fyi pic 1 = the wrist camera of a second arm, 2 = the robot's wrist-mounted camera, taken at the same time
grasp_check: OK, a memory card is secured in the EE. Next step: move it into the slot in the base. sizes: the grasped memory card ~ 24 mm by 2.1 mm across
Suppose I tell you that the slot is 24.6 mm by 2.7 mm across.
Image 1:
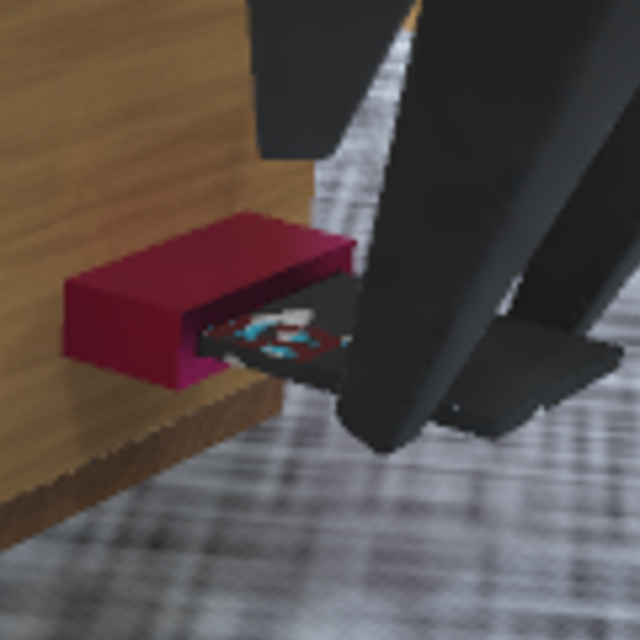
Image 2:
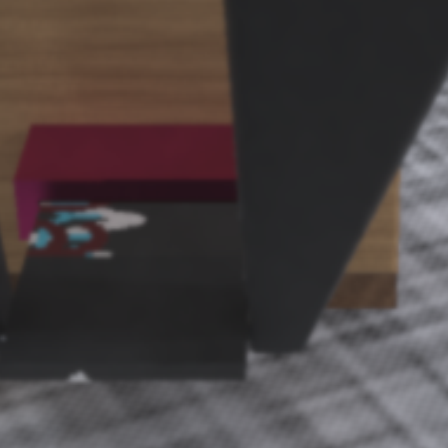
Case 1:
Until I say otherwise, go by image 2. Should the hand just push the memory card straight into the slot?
Yes. It's lined up and straight, so slide it straight in.

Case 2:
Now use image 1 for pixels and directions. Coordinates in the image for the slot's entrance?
[271, 312]

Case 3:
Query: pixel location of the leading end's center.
[272, 311]

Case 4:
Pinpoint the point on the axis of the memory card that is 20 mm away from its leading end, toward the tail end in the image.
[449, 361]

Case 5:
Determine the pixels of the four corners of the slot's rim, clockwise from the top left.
[196, 331], [341, 268], [339, 294], [195, 358]

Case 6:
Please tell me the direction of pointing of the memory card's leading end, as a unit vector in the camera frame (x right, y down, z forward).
[-0.84, -0.18, 0.51]

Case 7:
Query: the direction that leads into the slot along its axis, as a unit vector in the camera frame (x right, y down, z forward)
[-0.84, -0.18, 0.51]

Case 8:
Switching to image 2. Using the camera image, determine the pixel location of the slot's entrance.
[149, 210]

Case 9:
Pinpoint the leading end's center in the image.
[149, 210]

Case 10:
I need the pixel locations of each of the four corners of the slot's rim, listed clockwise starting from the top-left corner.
[37, 199], [259, 199], [260, 220], [39, 220]

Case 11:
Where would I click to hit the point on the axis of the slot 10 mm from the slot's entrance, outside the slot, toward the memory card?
[141, 256]

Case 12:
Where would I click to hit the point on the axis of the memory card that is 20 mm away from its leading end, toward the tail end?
[132, 306]

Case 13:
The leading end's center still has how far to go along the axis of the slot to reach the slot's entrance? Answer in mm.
0.2 mm

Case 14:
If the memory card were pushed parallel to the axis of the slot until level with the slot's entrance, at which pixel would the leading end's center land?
[149, 209]

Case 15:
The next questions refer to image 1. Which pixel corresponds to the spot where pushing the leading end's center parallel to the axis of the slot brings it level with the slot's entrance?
[271, 311]
